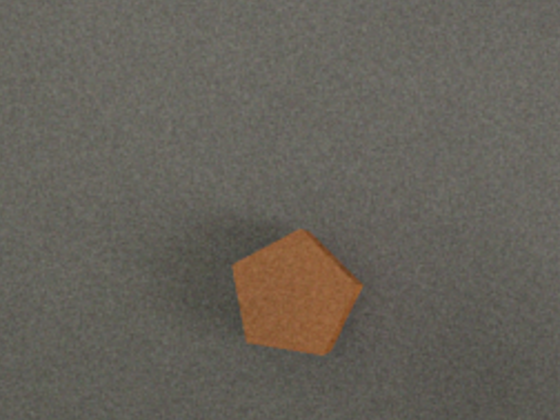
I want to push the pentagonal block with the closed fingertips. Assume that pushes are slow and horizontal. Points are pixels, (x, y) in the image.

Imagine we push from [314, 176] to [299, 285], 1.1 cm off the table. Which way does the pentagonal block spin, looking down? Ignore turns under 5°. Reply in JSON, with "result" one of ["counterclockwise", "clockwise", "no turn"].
{"result": "no turn"}
